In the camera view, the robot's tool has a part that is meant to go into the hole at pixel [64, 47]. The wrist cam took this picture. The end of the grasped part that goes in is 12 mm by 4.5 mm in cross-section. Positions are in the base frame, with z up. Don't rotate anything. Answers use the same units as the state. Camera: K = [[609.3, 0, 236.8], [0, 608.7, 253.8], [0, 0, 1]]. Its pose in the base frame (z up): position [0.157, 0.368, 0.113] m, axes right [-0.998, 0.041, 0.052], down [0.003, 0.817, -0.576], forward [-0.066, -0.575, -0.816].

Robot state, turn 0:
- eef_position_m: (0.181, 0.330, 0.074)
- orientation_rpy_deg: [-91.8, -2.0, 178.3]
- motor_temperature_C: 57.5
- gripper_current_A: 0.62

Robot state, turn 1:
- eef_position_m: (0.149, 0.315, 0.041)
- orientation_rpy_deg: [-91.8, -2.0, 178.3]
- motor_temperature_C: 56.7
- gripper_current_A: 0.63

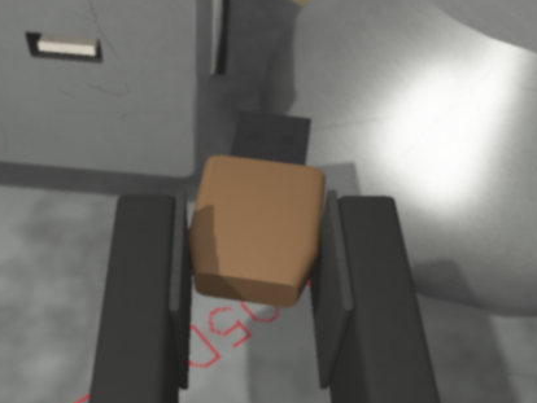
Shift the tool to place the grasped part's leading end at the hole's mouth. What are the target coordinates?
(0.184, 0.302, 0.045)
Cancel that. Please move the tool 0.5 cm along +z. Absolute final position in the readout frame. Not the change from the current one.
(0.149, 0.315, 0.046)
